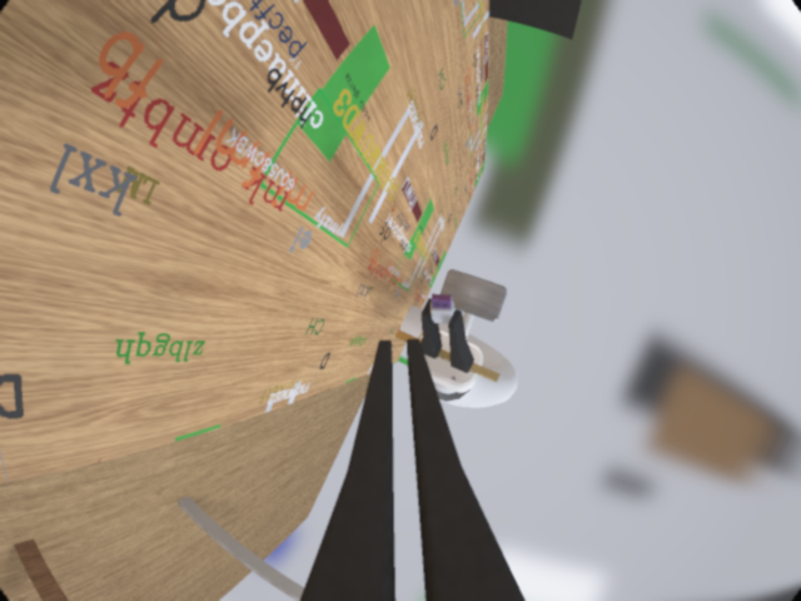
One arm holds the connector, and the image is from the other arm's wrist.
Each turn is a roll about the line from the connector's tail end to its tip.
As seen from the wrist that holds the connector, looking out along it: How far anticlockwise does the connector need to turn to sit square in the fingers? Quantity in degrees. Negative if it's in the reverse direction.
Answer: 20
